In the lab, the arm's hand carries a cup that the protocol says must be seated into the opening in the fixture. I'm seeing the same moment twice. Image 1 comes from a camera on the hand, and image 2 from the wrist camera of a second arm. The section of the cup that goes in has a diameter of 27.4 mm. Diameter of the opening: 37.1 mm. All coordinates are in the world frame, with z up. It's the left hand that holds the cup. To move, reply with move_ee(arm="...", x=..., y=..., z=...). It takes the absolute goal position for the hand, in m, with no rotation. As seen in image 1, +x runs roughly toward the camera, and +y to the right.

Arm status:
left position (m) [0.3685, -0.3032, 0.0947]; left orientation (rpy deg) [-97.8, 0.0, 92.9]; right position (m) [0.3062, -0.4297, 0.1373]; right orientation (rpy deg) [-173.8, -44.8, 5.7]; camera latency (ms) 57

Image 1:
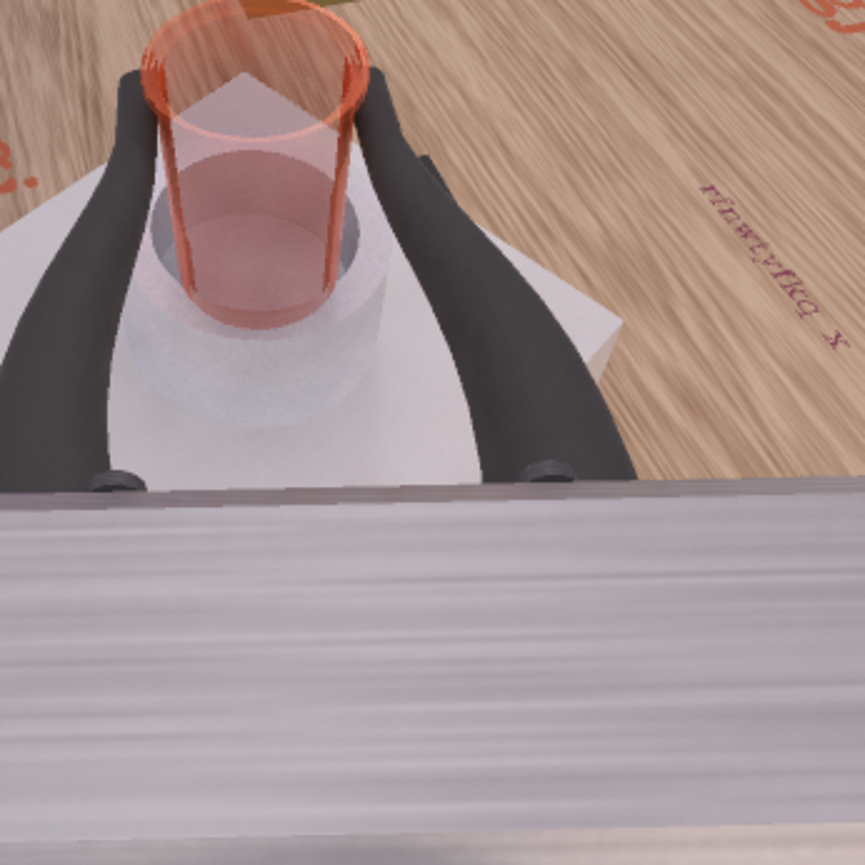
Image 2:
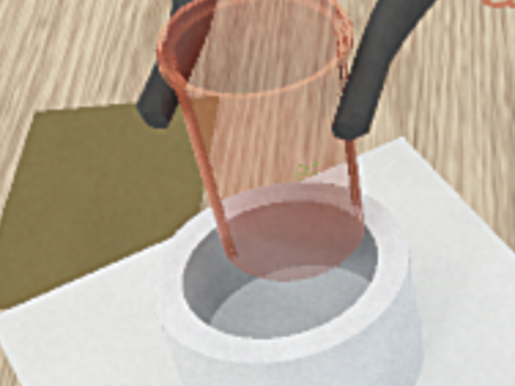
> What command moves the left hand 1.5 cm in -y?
move_ee(arm="left", x=0.3685, y=-0.3182, z=0.0947)
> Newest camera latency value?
57 ms
